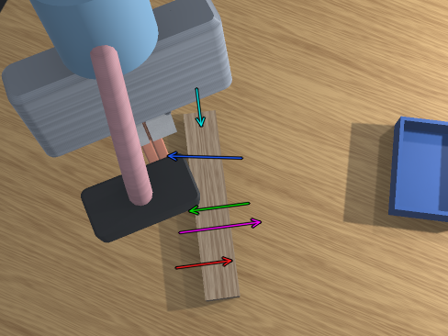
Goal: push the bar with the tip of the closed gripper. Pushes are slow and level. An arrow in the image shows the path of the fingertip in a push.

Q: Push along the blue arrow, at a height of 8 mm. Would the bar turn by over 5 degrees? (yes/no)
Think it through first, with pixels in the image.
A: The push goes from (241, 158) to (168, 156).
In the image, it goes mostly left.
The center of mass is at (211, 203).
The push's line passes above the center of mass.
Pushing left, above the center of mass, turns it counterclockwise.
Answer: yes
